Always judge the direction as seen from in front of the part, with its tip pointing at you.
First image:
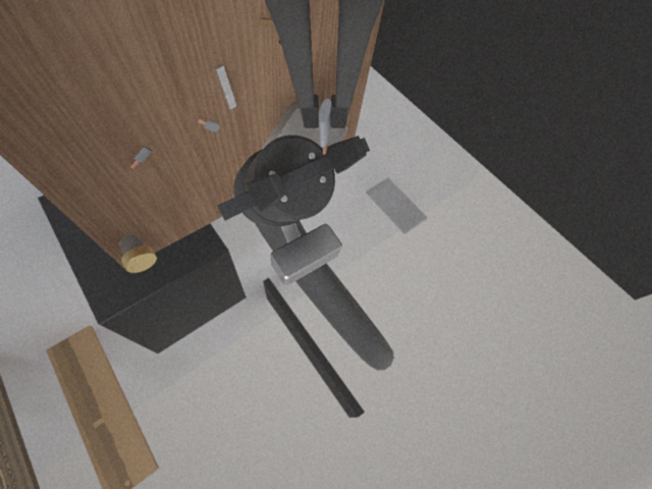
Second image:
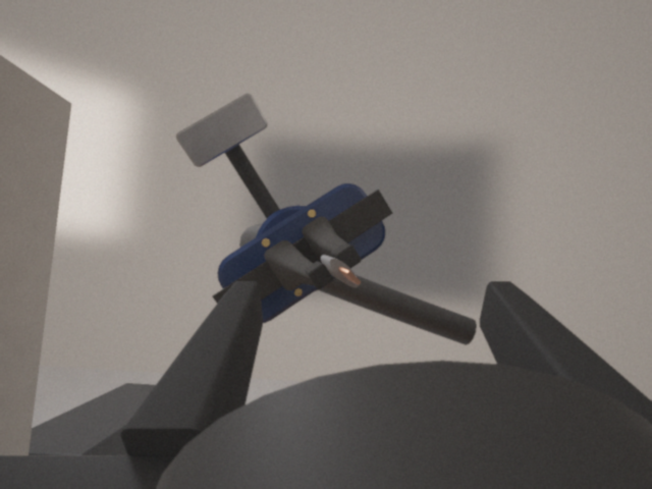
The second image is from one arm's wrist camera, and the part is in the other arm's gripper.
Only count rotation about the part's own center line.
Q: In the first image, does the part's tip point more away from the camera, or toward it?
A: Away
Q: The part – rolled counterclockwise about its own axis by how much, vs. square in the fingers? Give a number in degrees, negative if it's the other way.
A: 13
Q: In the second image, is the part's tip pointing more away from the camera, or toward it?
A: Toward
